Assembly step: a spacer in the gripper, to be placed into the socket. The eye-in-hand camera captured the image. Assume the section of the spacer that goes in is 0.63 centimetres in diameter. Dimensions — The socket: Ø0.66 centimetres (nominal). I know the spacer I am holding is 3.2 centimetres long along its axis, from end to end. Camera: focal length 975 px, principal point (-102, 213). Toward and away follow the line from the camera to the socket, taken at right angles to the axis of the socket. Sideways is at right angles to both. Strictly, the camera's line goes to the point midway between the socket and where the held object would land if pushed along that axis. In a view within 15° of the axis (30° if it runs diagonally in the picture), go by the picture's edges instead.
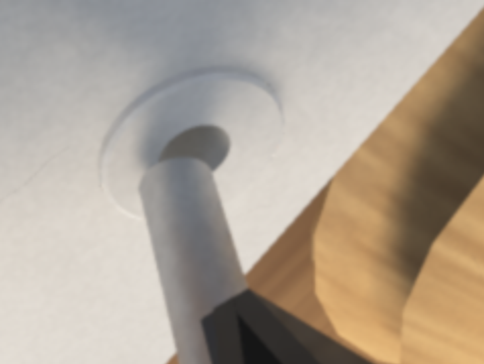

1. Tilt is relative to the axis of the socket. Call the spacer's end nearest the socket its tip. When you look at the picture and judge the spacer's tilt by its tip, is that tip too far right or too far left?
The tip is too far right.
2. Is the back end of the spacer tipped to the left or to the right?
left
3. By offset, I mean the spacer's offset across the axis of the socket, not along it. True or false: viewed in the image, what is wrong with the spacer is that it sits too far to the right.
False
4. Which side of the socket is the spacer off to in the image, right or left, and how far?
Left, 3 mm
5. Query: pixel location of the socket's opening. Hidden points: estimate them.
(194, 154)
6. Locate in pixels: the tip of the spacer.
(175, 183)
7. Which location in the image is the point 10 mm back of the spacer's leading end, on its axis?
(200, 274)
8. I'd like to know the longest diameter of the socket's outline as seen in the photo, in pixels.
78 px
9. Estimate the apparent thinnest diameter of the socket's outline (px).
50 px
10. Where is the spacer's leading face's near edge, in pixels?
(162, 161)
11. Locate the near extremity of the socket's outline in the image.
(181, 132)
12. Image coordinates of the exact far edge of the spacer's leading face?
(188, 204)
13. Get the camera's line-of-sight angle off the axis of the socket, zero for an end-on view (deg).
48 degrees
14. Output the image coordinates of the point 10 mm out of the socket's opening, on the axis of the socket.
(243, 232)
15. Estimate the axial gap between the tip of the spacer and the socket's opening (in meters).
0.003 m
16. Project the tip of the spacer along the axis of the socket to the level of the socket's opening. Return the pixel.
(162, 161)
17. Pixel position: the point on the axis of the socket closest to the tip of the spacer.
(208, 176)
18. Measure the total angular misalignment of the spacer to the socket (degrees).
11 degrees
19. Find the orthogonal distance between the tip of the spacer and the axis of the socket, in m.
0.003 m
